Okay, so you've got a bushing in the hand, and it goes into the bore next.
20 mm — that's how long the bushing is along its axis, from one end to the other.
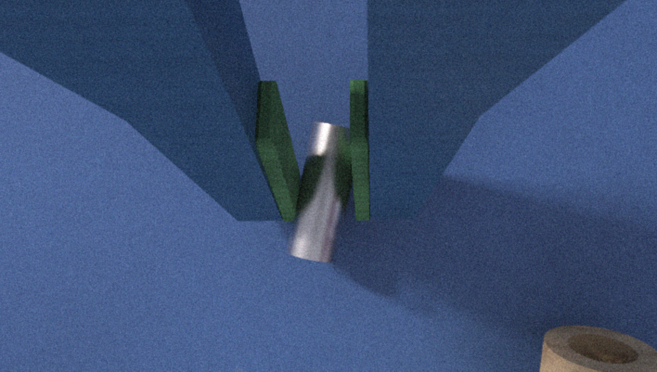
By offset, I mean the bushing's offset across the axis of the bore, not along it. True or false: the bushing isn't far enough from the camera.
False

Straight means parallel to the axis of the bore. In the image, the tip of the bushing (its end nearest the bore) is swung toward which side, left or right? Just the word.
left

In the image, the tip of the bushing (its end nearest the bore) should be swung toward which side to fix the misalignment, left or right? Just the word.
right

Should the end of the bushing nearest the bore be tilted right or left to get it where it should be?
right

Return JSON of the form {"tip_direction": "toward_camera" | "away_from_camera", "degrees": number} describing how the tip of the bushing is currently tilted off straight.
{"tip_direction": "toward_camera", "degrees": 10}

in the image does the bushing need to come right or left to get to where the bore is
right

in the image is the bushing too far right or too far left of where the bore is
too far left
